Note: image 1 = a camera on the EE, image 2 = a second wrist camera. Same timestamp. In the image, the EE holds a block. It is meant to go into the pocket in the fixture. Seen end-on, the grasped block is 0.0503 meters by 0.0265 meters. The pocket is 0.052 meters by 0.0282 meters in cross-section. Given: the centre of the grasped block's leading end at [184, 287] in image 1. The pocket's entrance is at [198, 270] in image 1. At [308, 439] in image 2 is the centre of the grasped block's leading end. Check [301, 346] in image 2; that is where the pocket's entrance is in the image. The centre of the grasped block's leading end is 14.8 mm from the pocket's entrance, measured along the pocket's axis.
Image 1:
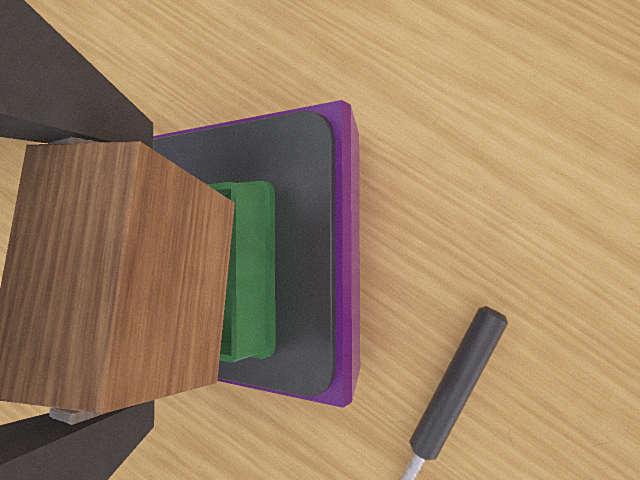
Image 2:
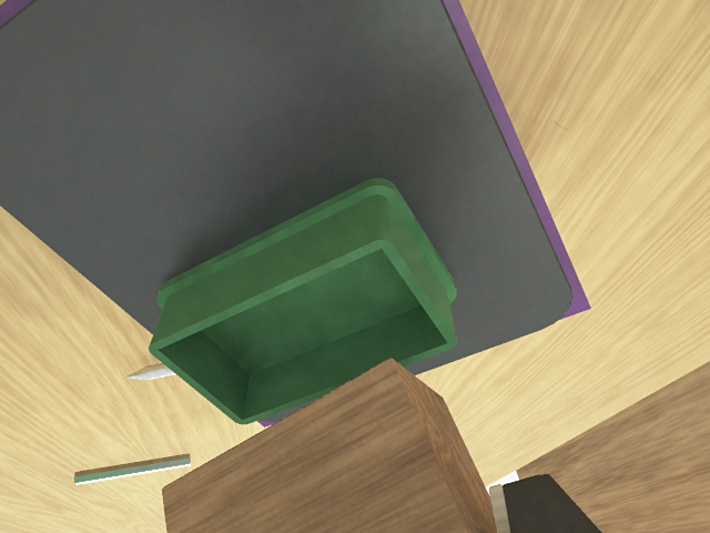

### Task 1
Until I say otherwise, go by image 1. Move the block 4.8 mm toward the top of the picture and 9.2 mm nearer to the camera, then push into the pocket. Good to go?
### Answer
Not yet. That move goes the wrong way. Tilt the block's tail end 8 deg toward the bottom of the picture and 20 deg further from the camera, pivoting on its leading end. Move the block 4.8 mm toward the top of the picture and 9.2 mm further from the camera. Then guide it straight in.
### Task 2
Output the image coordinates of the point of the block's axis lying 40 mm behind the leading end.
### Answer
[85, 271]
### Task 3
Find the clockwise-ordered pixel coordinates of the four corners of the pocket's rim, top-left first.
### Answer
[169, 193], [230, 188], [231, 356], [169, 345]
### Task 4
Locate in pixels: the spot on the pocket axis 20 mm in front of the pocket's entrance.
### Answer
[147, 274]
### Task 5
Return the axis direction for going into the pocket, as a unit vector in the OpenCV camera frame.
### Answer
[0.53, 0.00, 0.85]
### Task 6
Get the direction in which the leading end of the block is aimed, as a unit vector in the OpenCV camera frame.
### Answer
[0.22, 0.18, 0.96]
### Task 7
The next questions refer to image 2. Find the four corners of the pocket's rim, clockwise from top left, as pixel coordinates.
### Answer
[157, 349], [381, 248], [447, 343], [242, 420]
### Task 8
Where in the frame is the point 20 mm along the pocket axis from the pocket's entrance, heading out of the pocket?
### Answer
[294, 431]
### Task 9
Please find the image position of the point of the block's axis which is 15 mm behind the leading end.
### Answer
[331, 516]
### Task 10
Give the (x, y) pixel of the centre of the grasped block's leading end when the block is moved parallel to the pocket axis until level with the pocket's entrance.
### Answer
[312, 378]
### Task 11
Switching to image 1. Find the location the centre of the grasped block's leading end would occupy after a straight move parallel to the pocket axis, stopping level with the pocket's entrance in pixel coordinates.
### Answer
[220, 283]
